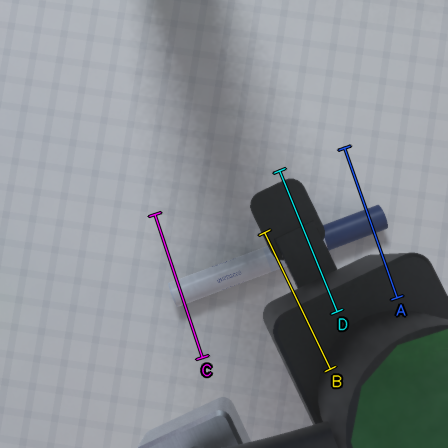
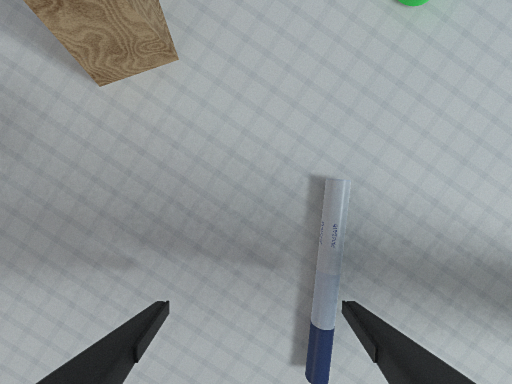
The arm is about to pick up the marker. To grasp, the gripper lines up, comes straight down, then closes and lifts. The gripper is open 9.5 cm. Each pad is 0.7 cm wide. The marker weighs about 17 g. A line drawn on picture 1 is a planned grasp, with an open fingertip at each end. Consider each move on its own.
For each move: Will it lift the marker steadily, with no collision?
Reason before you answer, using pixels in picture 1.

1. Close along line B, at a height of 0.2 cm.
Open fingertips: [264, 232] and [330, 369]
Way in: clear.
The fingers overlap it by 1.4 cm from their tips.
Width at the pads: 1.5 cm
Once gripped, the pads press on it head-on.
Weight: about 17 g
Center of mass: [278, 255], 0.1 cm horizontally from the middle of where it's gripped
The pads can hold that.
Answer: Yes.

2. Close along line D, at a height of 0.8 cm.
Open fingertips: [279, 170] and [337, 311]
Way in: clear.
The fingers overlap it by 0.8 cm from their tips.
Width at the pads: 1.5 cm
Once gripped, the pads press on it about 5° from head-on.
Weight: about 17 g
Center of mass: [278, 255], 2.1 cm horizontally from the middle of where it's gripped
The pads can hold that.
Answer: Yes.

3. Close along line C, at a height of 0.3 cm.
Open fingertips: [154, 214] and [202, 357]
Way in: clear.
The fingers overlap it by 1.3 cm from their tips.
Width at the pads: 1.5 cm
Once gripped, the pads press on it head-on.
Weight: about 17 g
Center of mass: [278, 255], 6.6 cm horizontally from the middle of where it's gripped
The pads can hold that.
Answer: Yes.
